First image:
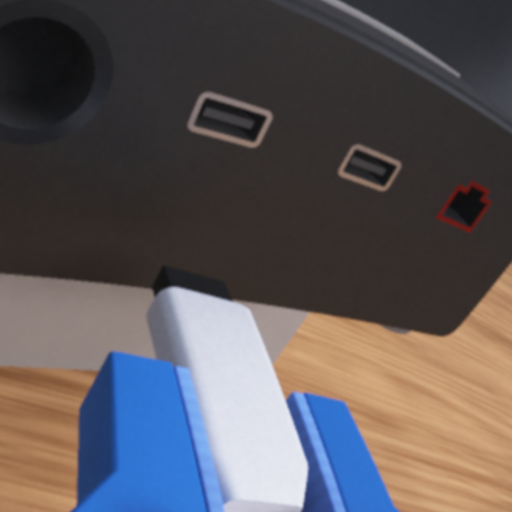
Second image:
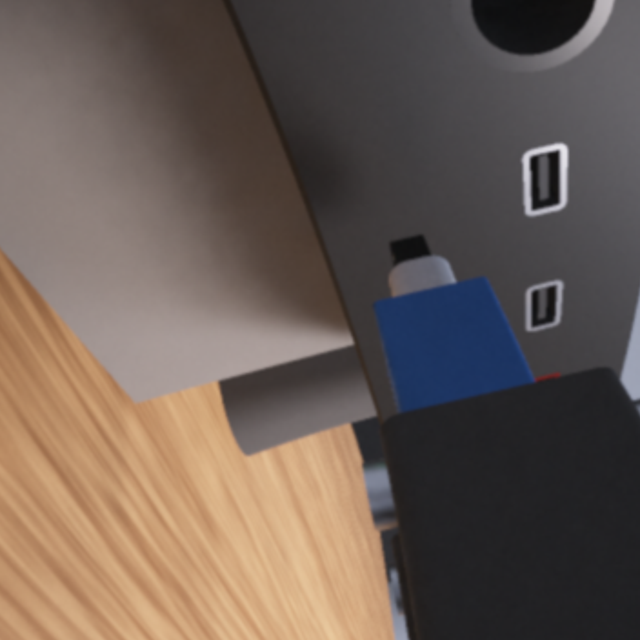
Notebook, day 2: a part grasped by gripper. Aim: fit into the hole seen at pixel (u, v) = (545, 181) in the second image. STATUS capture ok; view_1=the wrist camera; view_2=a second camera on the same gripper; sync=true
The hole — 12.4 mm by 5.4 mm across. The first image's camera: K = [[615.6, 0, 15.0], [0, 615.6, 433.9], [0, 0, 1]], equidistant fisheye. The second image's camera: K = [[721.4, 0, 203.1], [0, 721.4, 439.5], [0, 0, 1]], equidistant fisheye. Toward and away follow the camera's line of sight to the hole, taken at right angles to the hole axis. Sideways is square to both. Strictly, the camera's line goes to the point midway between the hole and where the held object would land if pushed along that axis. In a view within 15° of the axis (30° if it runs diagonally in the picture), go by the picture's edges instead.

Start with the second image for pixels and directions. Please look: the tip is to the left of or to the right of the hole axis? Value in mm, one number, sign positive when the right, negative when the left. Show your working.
Tip at [411, 268], hole at [545, 181]
Gap along the axis ≈ 12.4 mm
Pushed straight in, it lands at [391, 210]
Its miss has a component of 152.7 px to the left
Scale that way ≈ 6.22 px/mm
Offset = 152.7 / 6.22 = 24.5 mm
Final answer: -24.5
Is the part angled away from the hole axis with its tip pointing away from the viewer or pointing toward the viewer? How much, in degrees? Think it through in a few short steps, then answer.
Tip at [411, 268]
10 mm back along its center line: [427, 315]
If it were straight, that would be at [428, 321]
The difference has a component of 5.7 px toward the viewer
At about 4.49 px/mm, that's 5.7 / 4.49 = 1.3 mm
Its back end leans asin(1.3 / 10) = 7° that way, so its tip points away from the viewer
Final answer: 7° away
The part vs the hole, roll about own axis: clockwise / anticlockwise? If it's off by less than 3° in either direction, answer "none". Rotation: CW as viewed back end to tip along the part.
none
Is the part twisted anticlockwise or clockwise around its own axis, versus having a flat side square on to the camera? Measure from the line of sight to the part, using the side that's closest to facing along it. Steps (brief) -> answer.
Across its tip, its midline runs from [394, 272] to [428, 264]
Square to the camera, that would run from [395, 274] to [427, 263]
So it's rolled about 7° clockwise
Final answer: clockwise
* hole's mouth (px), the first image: [231, 120]
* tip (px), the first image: [188, 283]
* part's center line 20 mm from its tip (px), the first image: [217, 371]
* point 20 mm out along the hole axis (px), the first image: [288, 185]
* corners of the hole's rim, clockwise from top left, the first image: [205, 96], [267, 116], [254, 143], [192, 125]
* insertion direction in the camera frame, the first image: [-0.15, -0.80, 0.57]
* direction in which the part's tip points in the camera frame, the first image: [-0.02, -0.80, 0.61]
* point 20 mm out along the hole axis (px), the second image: [594, 273]
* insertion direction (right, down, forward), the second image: [-0.07, -0.86, 0.50]
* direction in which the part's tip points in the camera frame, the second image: [-0.02, -0.80, 0.61]
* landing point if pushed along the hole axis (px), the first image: [165, 239]
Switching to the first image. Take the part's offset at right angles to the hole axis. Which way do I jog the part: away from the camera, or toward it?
toward
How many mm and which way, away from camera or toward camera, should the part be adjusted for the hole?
14.0 mm toward the camera.
